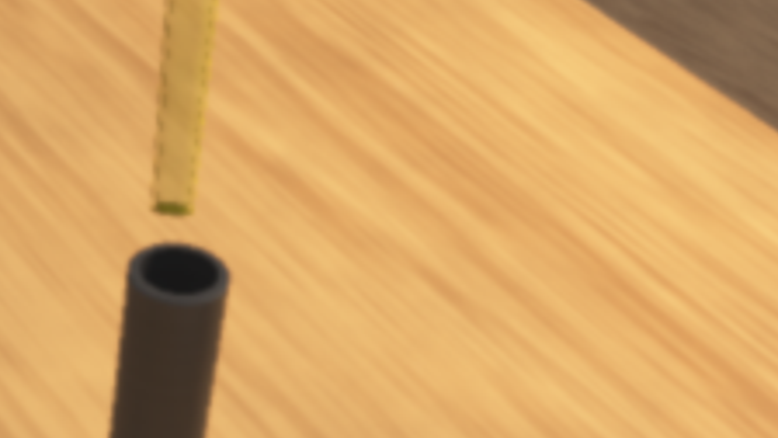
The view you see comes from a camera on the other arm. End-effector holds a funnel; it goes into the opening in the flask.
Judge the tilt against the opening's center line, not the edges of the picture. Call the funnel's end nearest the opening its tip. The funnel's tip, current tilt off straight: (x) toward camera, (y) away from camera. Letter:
x

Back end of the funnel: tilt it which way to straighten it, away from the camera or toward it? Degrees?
Toward the camera, 20°

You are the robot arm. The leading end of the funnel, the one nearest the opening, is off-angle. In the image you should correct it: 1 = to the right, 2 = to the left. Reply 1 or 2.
2

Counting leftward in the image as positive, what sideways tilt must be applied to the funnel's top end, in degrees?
-2°

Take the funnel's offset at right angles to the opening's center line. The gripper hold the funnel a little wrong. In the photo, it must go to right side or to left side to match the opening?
Right side

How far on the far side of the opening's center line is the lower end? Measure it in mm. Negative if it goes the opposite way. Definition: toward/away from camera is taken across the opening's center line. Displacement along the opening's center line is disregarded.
-3.2

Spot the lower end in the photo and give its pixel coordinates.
(171, 211)

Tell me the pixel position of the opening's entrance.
(179, 270)

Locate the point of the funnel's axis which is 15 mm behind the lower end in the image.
(182, 102)

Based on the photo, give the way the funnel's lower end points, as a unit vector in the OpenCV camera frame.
[-0.08, 0.92, 0.38]

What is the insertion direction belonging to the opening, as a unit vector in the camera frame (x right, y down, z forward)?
[-0.08, 0.74, 0.67]

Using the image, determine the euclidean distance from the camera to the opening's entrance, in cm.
25.9 cm

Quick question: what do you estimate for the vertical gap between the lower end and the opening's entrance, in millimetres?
12.2

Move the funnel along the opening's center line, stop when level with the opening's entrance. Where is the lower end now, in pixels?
(162, 281)
